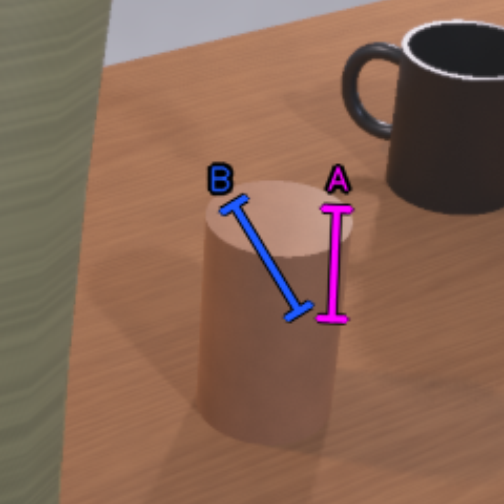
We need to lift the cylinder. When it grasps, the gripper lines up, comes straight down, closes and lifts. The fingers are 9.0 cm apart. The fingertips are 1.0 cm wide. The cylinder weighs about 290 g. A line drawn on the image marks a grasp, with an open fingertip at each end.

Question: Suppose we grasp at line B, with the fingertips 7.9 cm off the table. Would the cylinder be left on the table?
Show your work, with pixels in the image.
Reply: Open fingertips: (233, 204) and (298, 311)
Way in: clear.
The fingers overlap it by 2.2 cm from their tips.
Width at the pads: 6.3 cm
Once gripped, the pads press on it head-on.
Weight: about 290 g
Center of mass: (271, 313), 0.3 cm horizontally from the middle of where it's gripped
The pads can hold that.
Answer: No
